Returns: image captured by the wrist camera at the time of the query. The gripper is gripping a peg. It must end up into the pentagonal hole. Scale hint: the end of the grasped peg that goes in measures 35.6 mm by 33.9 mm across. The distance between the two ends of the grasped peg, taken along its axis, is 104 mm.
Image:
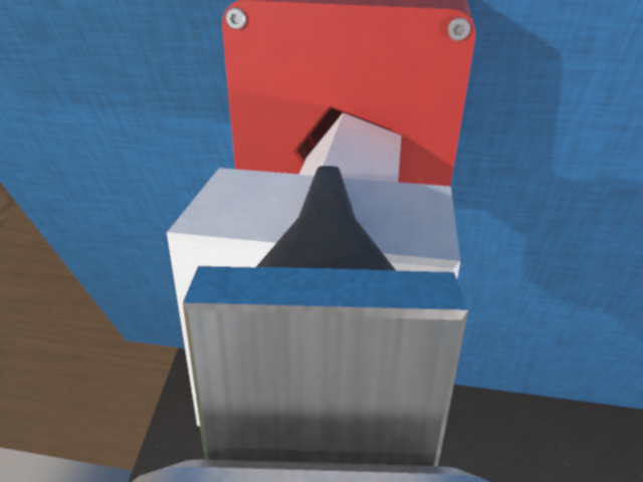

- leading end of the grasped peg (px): (356, 161)
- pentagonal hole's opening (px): (345, 155)
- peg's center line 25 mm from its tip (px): (349, 190)
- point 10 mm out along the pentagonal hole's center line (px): (341, 167)
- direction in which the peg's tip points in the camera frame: [0.15, -0.51, 0.84]
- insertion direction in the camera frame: [0.18, -0.55, 0.82]
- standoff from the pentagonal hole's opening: 4 mm
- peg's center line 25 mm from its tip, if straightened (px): (347, 193)
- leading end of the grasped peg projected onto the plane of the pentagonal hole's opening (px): (358, 157)
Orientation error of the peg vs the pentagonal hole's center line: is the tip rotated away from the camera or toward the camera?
away
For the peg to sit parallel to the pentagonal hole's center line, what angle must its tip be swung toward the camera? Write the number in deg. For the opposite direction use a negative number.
2.9
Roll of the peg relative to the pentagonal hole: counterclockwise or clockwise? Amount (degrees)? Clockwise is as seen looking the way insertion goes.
0.0 deg
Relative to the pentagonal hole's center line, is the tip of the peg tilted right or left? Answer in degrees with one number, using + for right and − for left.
-0.7
